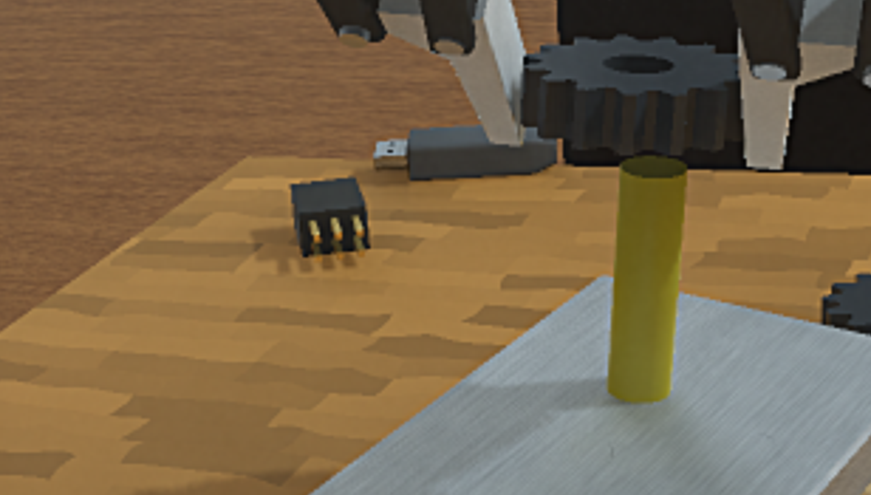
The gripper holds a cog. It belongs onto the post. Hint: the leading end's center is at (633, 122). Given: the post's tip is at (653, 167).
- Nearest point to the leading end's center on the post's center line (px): (656, 126)
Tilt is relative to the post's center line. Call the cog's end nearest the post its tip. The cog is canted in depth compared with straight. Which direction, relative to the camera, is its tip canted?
Toward the camera
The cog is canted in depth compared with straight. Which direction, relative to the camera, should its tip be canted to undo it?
Away from the camera
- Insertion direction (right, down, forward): [0.03, 0.91, 0.42]
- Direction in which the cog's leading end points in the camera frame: [0.01, 0.92, 0.39]
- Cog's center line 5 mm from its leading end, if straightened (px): (635, 92)
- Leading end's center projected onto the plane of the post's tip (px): (631, 162)
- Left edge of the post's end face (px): (620, 165)
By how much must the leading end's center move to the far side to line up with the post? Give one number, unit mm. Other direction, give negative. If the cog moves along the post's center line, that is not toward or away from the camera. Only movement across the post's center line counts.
-1.6
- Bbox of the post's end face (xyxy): [620, 156, 687, 178]
